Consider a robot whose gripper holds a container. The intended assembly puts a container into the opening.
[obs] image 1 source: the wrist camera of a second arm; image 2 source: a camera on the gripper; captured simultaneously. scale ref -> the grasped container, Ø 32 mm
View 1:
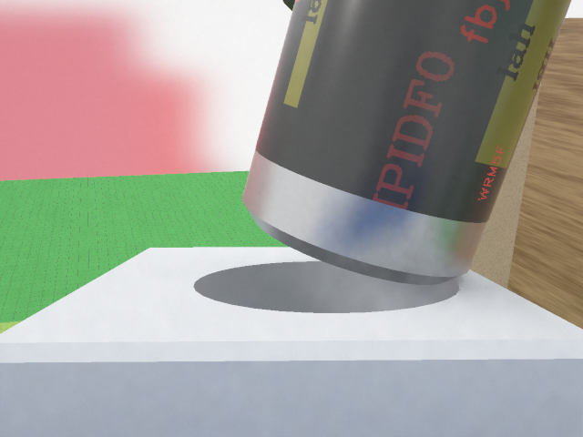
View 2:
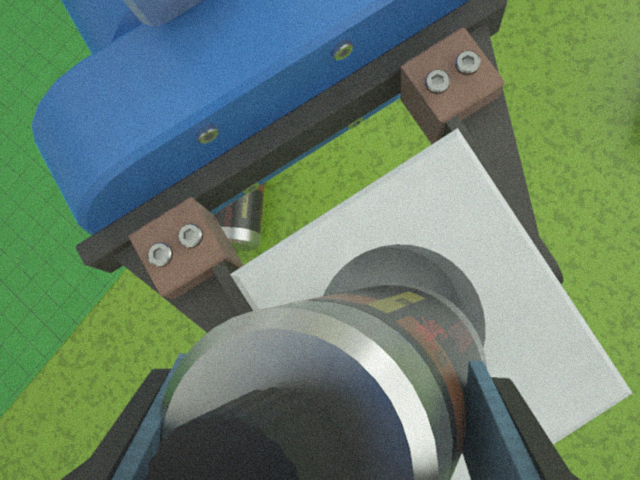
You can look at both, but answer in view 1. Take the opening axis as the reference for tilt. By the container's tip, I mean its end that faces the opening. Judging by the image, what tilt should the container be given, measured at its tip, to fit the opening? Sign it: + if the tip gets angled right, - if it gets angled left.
17°
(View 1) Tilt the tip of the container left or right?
Right
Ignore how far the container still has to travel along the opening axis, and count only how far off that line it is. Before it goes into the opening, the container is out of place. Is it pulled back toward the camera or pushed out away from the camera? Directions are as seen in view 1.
Pushed out
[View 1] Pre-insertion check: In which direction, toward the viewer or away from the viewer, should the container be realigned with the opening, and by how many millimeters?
Toward the viewer, 6 mm
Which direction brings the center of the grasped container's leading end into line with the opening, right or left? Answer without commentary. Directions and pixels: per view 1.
Left
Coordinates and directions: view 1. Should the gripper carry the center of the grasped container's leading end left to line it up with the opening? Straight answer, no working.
Yes
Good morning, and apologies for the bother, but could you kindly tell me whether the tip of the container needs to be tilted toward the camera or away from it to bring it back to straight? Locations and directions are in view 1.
Toward
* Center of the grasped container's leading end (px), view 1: (350, 241)
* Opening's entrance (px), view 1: (324, 281)
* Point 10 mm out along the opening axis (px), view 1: (324, 204)
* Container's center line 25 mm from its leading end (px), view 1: (408, 61)
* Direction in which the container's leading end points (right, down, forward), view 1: [-0.27, 0.93, 0.23]
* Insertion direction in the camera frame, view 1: [0.00, 1.00, 0.08]
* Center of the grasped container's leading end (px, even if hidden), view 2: (401, 366)
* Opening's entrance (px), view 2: (400, 328)
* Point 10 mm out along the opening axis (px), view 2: (406, 334)
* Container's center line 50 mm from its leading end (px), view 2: (310, 440)
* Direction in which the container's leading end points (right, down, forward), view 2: [0.33, 0.02, 0.94]
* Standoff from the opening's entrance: 5 mm
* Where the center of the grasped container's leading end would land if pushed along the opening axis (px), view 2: (399, 363)
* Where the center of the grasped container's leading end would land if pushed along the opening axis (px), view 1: (350, 273)
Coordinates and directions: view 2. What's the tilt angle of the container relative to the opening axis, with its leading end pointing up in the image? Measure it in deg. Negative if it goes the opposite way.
+1
